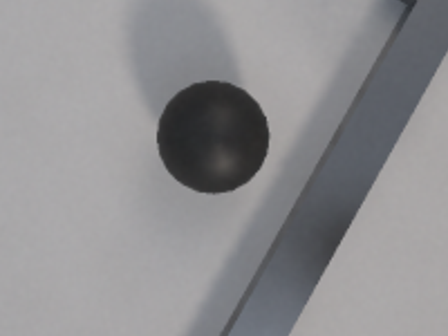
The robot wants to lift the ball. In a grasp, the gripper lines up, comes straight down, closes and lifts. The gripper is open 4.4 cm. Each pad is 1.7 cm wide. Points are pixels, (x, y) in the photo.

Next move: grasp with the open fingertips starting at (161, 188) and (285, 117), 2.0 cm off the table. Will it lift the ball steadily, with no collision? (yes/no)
yes
